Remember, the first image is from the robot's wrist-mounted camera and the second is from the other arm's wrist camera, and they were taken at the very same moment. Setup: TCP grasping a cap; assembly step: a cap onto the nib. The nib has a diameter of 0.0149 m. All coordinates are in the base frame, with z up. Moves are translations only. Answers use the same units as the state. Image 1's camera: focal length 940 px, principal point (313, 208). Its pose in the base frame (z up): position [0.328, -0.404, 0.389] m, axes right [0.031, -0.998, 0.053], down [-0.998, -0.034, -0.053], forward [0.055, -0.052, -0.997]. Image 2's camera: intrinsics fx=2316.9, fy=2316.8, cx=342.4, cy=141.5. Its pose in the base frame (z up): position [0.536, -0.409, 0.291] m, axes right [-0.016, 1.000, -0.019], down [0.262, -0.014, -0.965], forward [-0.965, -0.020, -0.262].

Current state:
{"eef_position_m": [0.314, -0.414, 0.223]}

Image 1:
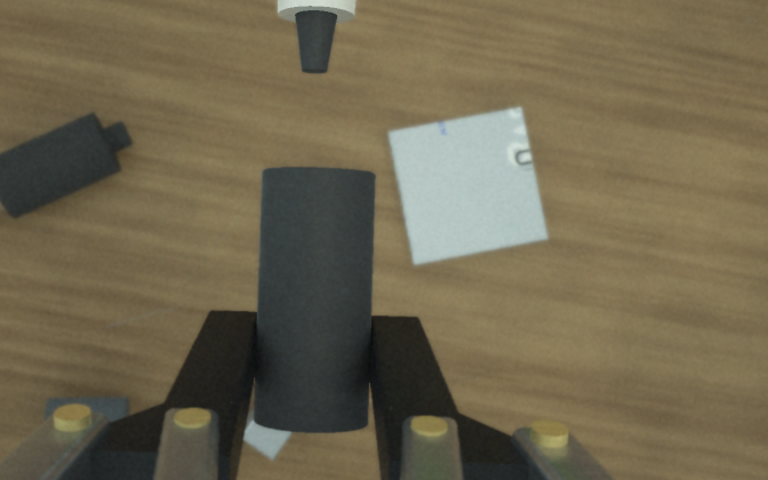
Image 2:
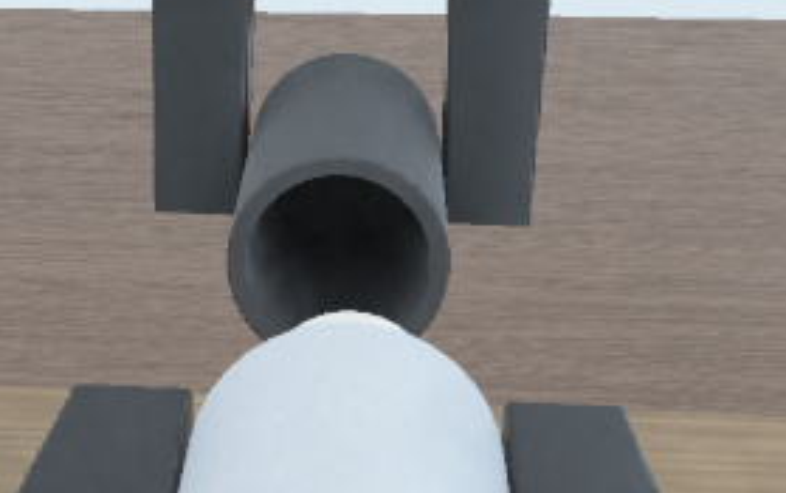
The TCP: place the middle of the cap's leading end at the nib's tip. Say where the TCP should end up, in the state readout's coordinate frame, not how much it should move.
[0.332, -0.413, 0.221]
